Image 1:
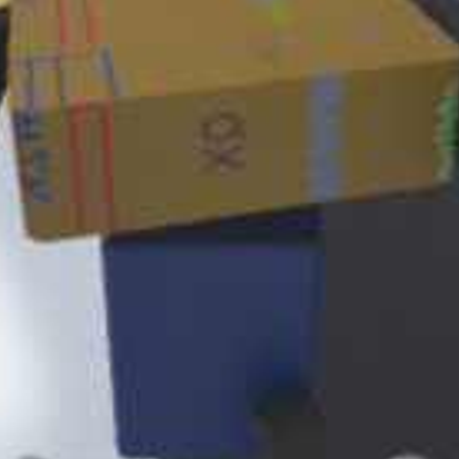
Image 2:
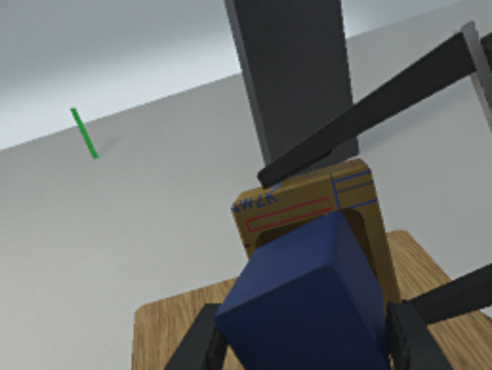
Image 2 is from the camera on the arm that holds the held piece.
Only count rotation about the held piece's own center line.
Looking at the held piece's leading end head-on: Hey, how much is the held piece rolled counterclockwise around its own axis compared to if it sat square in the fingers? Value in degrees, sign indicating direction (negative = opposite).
-28
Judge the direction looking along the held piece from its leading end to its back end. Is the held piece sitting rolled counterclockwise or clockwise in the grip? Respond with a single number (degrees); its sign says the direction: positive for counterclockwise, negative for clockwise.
-28
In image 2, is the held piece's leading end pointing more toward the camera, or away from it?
Away
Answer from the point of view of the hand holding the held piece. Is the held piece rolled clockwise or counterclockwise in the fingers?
Counterclockwise
